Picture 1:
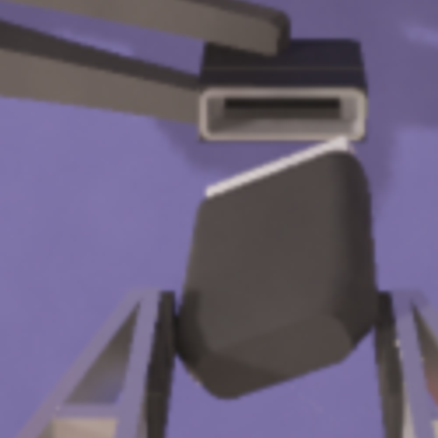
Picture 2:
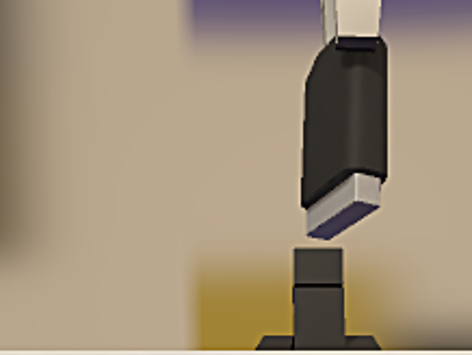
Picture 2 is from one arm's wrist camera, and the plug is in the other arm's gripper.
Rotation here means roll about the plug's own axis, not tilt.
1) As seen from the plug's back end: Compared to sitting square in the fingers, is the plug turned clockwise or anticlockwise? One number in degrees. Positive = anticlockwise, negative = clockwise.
+24
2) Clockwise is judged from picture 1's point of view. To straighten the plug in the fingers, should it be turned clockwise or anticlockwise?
clockwise
